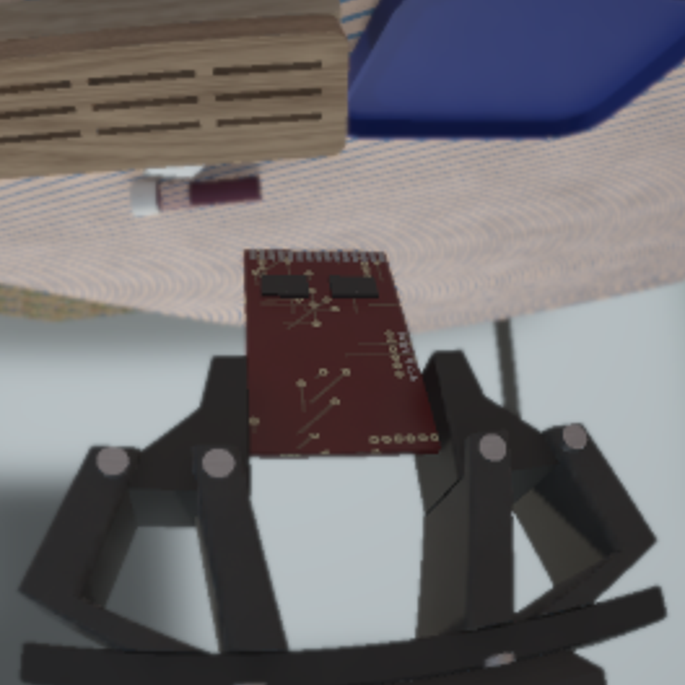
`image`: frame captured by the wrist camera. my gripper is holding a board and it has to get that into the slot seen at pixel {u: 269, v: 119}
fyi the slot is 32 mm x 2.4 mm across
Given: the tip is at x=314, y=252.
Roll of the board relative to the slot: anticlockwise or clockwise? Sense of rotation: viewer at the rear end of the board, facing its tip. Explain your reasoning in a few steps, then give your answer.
Across its tip, its midline runs from x=243, y=250 to x=384, y=253
Matched to the slot, that would run from x=243, y=256 to x=385, y=248
So it's rolled about 6° clockwise
So: Clockwise
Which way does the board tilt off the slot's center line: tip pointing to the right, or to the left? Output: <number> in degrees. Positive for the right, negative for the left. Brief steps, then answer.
Tip at x=314, y=252
50 mm back along its center line: x=344, y=439
If it were straight, that would be at x=351, y=449
The difference has a component of 5.5 px to the left
At about 6.15 px/mm, that's 5.5 / 6.15 = 0.9 mm
Its rear end leans asin(0.9 / 50) = 1° that way, so its tip points to the right
So: +1
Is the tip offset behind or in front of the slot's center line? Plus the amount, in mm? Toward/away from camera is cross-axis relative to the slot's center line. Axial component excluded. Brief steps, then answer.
Tip at x=314, y=252, slot at x=269, y=119
Gap along the axis ≈ 67.2 mm
Pushed straight in, it lands at x=283, y=105
Its miss has a component of 11.7 px toward the viewer
Scale that way ≈ 2.89 px/mm
Offset = 11.7 / 2.89 = 4.0 mm
So: In front, 4.0 mm
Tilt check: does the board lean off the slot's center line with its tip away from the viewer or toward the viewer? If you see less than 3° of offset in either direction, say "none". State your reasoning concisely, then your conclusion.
If it were straight, the board would be seen about 42° from end-on
It's seen about 38° from end-on
Its rear end leans 42 - 38 = 4° toward the viewer, so its tip points away from the viewer
So: Away
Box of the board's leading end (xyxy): [242, 247, 384, 256]
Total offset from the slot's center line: 6.5 mm
